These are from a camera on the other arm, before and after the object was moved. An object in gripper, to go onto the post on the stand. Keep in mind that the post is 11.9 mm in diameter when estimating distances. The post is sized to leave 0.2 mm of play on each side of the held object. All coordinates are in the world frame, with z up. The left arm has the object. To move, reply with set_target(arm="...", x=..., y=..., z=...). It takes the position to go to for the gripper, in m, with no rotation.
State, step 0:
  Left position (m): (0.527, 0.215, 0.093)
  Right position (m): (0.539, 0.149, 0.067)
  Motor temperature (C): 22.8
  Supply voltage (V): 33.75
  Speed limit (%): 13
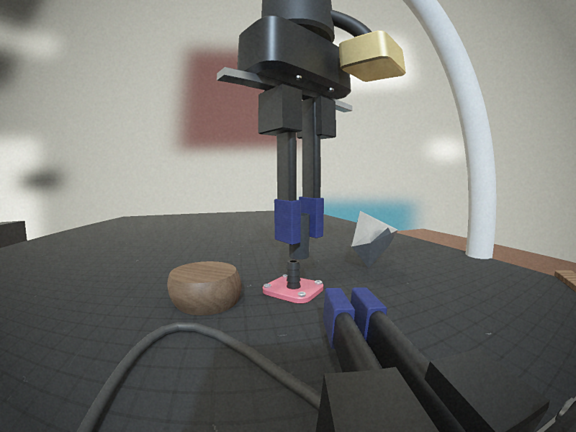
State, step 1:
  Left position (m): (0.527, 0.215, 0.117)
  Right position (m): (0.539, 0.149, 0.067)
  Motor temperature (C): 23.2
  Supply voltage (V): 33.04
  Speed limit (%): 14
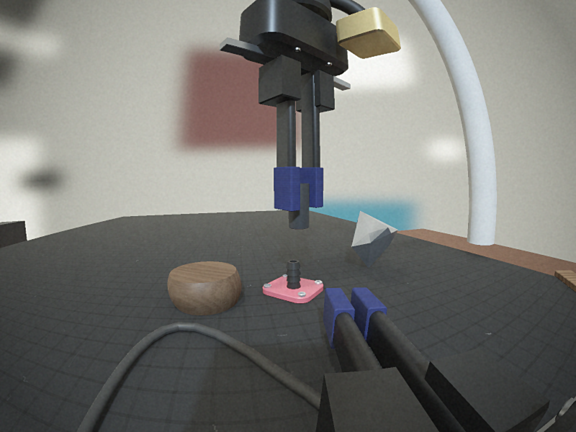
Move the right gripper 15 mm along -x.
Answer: set_target(arm="right", x=0.524, y=0.149, z=0.067)
